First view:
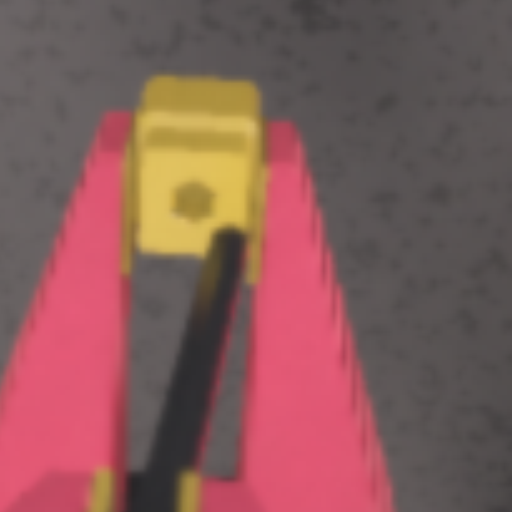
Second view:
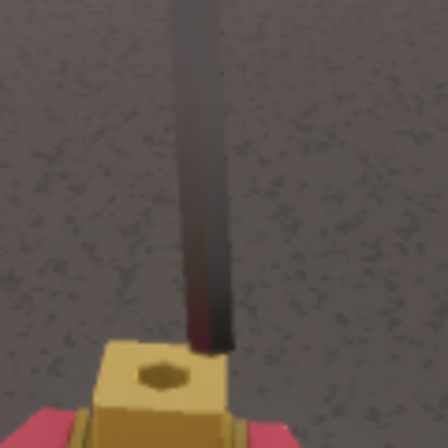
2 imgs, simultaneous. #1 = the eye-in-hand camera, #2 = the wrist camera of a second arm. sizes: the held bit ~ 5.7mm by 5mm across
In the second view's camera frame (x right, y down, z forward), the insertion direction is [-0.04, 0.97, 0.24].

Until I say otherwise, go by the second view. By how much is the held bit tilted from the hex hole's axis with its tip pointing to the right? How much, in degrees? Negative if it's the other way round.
5
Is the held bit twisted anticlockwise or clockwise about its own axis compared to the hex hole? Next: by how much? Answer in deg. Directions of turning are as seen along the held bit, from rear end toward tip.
Can't tell exactly from this view: somewhere between 5° clockwise and 26° anticlockwise. A closer look or another angle would help.
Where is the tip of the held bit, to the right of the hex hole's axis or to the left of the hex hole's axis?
Right
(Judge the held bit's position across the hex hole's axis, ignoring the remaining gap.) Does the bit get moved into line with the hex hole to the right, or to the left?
left
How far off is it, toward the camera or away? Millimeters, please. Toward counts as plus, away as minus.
+2.8 mm
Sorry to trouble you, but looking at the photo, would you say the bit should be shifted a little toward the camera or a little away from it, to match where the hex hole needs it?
away
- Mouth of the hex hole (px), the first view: (193, 203)
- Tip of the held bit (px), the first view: (230, 241)
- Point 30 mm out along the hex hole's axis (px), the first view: (182, 311)
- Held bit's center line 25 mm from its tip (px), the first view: (207, 334)
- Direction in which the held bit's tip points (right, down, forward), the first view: [0.13, -0.29, 0.95]
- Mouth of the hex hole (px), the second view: (162, 375)
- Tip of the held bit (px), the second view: (211, 347)
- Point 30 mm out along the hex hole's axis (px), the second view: (172, 120)
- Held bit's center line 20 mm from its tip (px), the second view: (203, 173)
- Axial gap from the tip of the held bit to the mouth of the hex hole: 5.4 mm
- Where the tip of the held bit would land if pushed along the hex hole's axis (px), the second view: (209, 389)
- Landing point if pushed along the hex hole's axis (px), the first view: (231, 223)
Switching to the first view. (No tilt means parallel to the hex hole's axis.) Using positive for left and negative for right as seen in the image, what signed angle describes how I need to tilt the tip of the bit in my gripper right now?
5°
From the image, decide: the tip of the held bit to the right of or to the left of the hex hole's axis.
Right
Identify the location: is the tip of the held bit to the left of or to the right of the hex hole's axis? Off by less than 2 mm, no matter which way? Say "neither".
Right
